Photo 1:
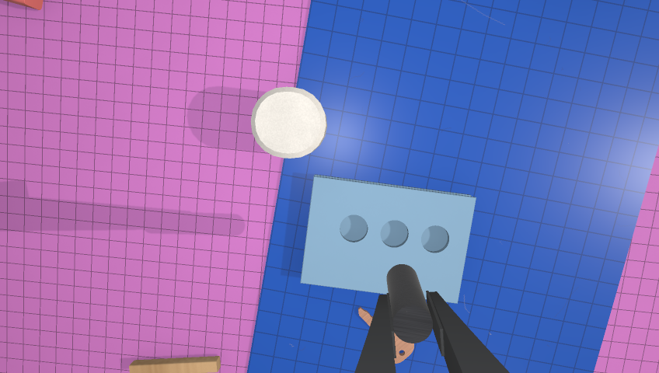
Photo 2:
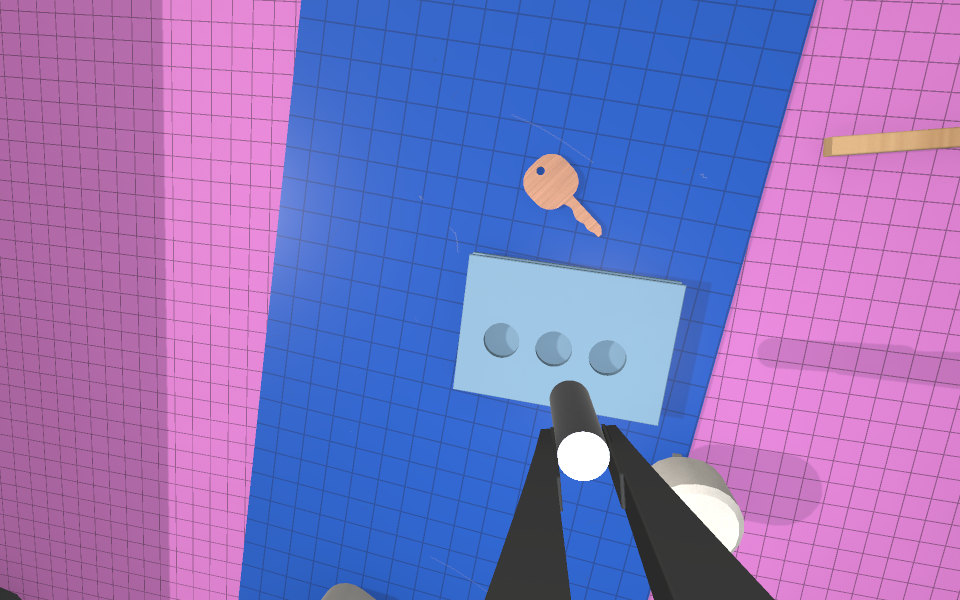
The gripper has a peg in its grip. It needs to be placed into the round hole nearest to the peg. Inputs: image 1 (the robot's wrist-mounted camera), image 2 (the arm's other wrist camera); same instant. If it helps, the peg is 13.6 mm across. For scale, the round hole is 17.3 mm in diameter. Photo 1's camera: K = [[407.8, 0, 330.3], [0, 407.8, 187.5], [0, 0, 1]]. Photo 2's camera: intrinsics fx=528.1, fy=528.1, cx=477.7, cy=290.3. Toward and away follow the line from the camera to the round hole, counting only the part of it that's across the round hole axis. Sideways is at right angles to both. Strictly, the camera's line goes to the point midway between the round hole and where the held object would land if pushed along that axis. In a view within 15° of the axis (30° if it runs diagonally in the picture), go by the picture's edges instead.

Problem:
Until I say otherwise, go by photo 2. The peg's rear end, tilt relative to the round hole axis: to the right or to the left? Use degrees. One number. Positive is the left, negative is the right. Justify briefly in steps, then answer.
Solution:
Leading end at [569, 399]
30 mm back along its center line: [578, 436]
If it were straight, that would be at [570, 438]
The difference has a component of 7.8 px to the right
At about 3.58 px/mm, that's 7.8 / 3.58 = 2.2 mm
Its rear end leans asin(2.2 / 30) = 4° that way, so its leading end points to the left
Final answer: -4
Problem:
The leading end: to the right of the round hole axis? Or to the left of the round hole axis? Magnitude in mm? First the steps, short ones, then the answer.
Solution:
Leading end at [569, 399], round hole at [553, 349]
Gap along the axis ≈ 72.2 mm
Pushed straight in, it lands at [568, 343]
Its miss has a component of 14.4 px to the right
Scale that way ≈ 2.13 px/mm
Offset = 14.4 / 2.13 = 6.8 mm
Final answer: right, 6.8 mm
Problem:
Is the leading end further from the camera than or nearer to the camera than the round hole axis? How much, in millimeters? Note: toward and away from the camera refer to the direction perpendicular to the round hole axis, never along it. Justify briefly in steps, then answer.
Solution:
Photo 2: leading end at [569, 399], round hole at [553, 349]
Photo 1: leading end at [401, 278], round hole at [394, 233]
Let g be the gap along the axis, d the offset away from photo 2's camera, and s the offset to the right in photo 2
s ≈ 6.8 mm
In photo 2 it looks 16.5 mm out along the axis: 0.27 g + 0.96 d - 0.05 s = 16.5
In photo 1 it looks 18.5 mm out along the axis: 0.27 g - 0.82 d - 0.5 s = 18.5
Solving: g = 72.5 mm, d = -2.8 mm
Final answer: nearer, 2.8 mm
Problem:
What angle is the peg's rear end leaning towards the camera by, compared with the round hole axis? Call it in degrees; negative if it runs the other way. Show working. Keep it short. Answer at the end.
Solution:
Leading end at [569, 399]
30 mm back along its center line: [578, 436]
If it were straight, that would be at [570, 438]
The difference has a component of 2.3 px nearer to the camera
At about 3.3 px/mm, that's 2.3 / 3.3 = 0.7 mm
Its rear end leans asin(0.7 / 30) = 1° that way, so its leading end points further from the camera
Final answer: 1
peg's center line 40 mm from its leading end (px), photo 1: [411, 321]
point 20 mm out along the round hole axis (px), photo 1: [399, 242]
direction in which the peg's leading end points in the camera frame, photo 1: [0.09, -0.14, 0.99]
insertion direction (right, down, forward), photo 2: [0.16, -0.17, 0.97]
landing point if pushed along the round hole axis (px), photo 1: [383, 238]
